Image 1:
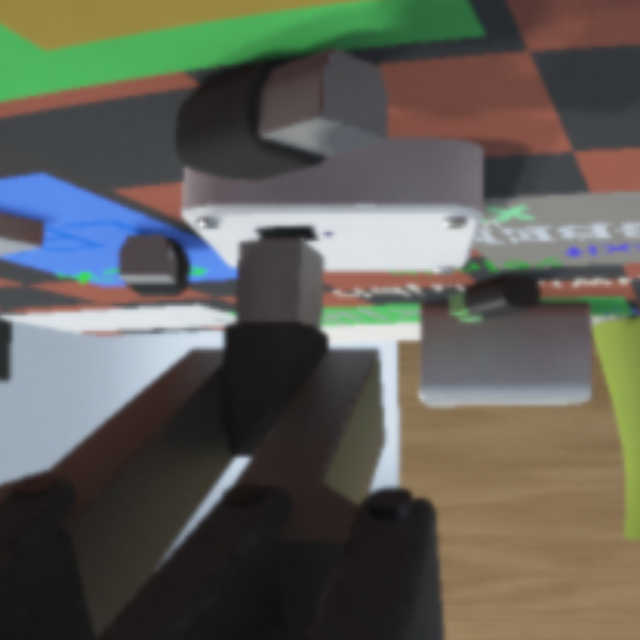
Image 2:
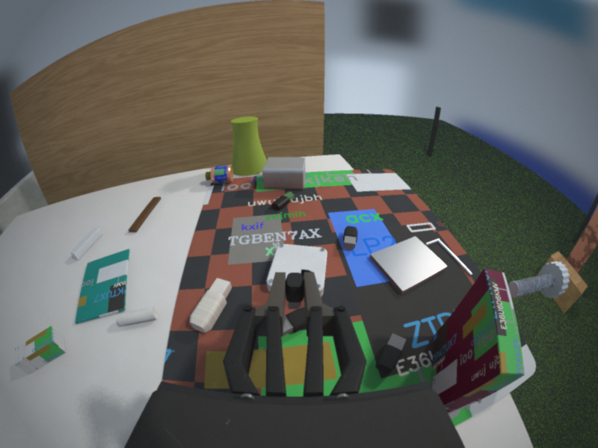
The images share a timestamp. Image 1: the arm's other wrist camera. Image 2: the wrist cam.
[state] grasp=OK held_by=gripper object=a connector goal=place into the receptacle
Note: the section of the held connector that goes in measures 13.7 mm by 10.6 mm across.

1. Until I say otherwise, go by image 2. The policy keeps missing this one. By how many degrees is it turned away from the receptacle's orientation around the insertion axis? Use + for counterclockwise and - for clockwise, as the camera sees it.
9°
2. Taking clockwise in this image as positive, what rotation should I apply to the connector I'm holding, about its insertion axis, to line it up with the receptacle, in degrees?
+9°
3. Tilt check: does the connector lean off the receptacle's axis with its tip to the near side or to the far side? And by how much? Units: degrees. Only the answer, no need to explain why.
0 deg
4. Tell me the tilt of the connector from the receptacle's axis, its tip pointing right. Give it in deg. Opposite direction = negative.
-1
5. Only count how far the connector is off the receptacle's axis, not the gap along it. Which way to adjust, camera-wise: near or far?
Far.
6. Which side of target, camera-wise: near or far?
Near.
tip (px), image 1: x=280, y=246
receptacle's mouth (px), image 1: x=286, y=233
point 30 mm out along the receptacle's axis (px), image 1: x=284, y=387
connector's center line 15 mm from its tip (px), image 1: x=276, y=344
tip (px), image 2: x=294, y=302
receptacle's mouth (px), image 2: x=306, y=275
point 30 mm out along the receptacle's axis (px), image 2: x=306, y=253
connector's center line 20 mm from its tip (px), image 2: x=294, y=288
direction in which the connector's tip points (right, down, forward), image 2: [0.00, 0.78, 0.63]
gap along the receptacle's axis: 11 mm
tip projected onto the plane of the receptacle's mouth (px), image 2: x=294, y=309
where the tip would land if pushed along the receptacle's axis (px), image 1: x=283, y=177
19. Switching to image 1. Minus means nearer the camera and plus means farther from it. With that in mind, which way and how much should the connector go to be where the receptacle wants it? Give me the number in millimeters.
+42 mm
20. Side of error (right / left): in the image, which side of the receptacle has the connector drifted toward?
Left
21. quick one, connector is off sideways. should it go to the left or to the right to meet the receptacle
to the right
